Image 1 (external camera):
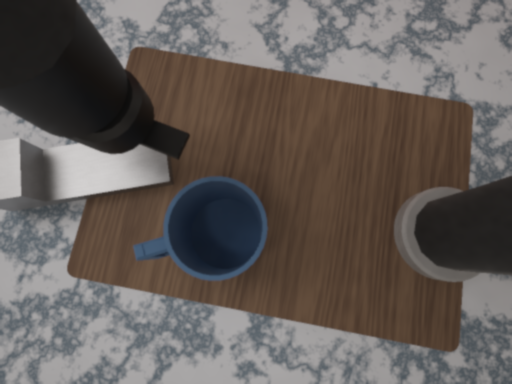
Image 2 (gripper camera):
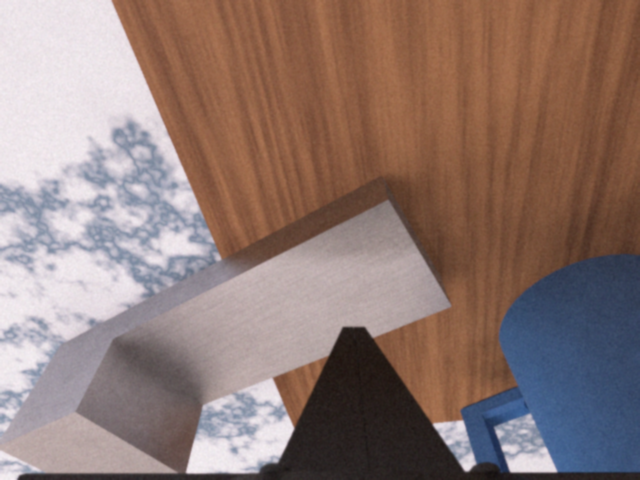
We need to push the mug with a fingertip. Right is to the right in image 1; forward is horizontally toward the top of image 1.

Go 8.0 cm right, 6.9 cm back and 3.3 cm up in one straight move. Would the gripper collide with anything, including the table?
Yes
